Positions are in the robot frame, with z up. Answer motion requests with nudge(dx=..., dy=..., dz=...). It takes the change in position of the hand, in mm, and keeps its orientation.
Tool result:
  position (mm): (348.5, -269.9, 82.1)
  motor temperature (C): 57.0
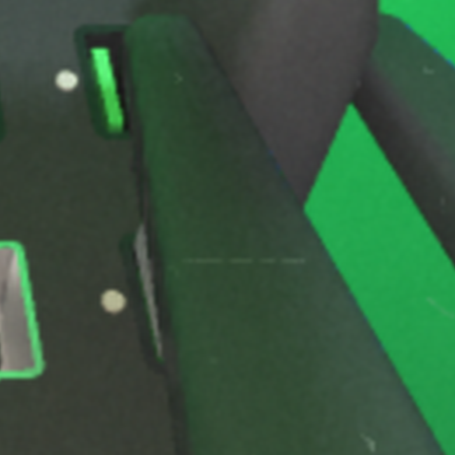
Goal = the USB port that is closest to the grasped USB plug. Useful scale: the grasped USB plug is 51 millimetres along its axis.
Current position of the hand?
(348.5, -269.9, 82.1)
